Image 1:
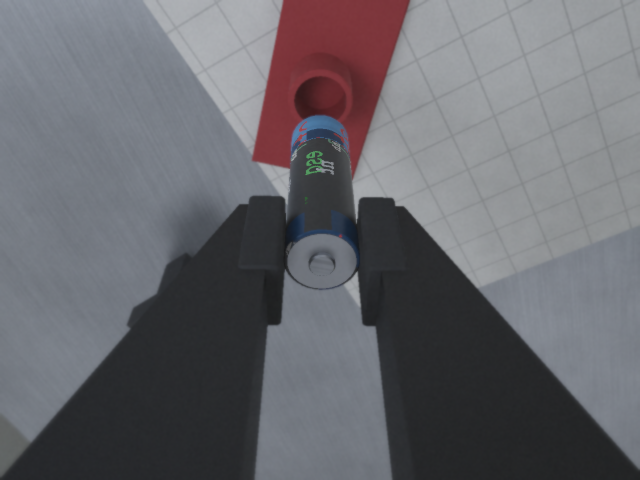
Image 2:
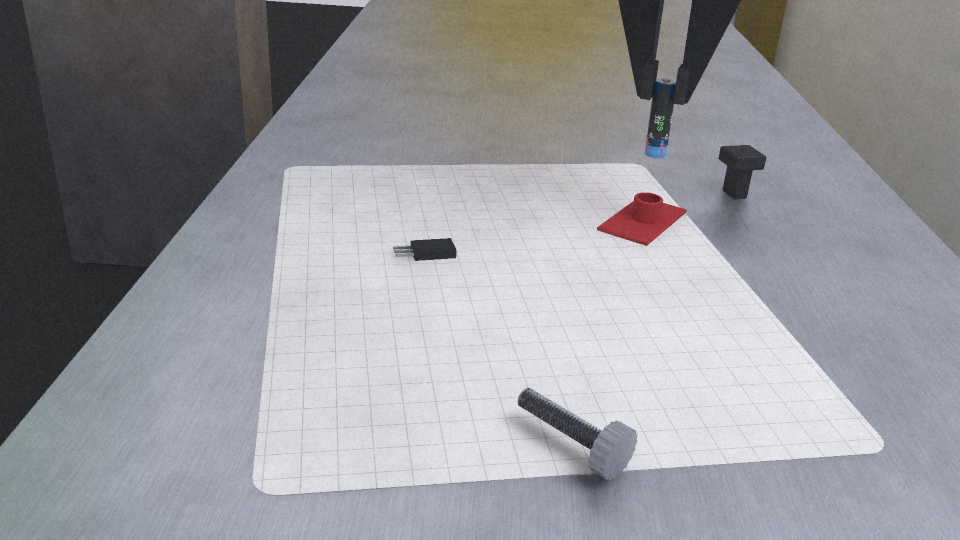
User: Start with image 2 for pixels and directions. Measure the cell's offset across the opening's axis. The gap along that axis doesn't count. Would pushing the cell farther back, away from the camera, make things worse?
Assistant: No
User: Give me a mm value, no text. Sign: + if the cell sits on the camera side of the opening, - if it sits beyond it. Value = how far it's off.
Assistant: 3.3
